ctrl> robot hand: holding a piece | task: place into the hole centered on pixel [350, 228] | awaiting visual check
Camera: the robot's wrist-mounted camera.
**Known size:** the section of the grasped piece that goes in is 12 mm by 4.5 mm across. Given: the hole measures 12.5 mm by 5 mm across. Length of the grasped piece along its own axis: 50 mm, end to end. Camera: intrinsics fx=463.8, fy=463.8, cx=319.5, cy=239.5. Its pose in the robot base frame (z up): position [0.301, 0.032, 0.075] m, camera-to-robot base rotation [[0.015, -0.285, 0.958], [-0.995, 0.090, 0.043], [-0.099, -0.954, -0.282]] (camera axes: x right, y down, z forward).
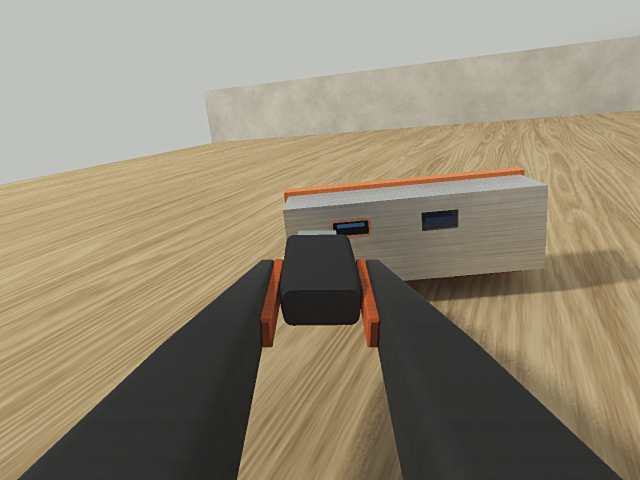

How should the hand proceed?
Tilt the piece's back end 2 degrees to the left, pivoting on its tip. Twist it 6 degrees anticlockwise, as seen from its back end. Move the piece 11 mm to the right and 2 mm away from the viewer. Then push it straight in.
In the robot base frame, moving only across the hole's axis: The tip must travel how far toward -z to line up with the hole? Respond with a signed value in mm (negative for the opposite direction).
2
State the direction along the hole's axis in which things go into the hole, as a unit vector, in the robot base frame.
[1.00, 0.00, 0.00]
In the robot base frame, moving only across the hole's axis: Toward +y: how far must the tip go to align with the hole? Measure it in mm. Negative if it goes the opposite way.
-11
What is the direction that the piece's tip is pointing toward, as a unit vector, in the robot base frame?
[1.00, 0.04, 0.04]
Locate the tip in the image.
(317, 237)
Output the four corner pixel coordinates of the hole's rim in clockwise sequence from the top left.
(332, 223), (368, 220), (369, 233), (333, 236)
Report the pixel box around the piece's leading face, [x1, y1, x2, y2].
[298, 230, 336, 243]
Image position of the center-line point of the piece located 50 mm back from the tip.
(321, 307)
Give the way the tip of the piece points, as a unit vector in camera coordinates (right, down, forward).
[-0.02, -0.32, 0.95]
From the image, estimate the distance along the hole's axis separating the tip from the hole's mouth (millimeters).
14 mm
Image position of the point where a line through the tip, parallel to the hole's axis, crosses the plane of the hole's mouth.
(318, 225)
